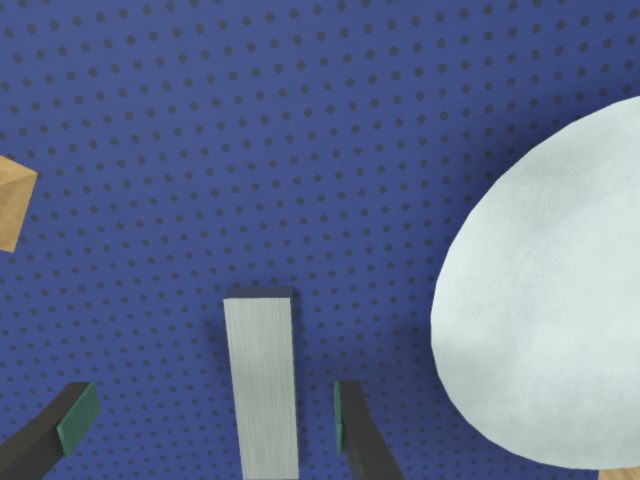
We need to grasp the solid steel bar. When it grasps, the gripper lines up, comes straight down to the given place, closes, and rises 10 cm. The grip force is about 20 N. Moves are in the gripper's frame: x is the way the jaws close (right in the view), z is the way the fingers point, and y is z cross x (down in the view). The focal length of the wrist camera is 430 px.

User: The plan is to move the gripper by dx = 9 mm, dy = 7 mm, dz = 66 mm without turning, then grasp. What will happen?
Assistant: The fingers miss it, and close on air.

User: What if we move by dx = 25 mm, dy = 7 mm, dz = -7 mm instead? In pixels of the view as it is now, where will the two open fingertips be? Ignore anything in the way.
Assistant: [155, 421] and [397, 419]

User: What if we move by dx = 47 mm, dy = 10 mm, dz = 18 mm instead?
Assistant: [222, 386] and [435, 385]
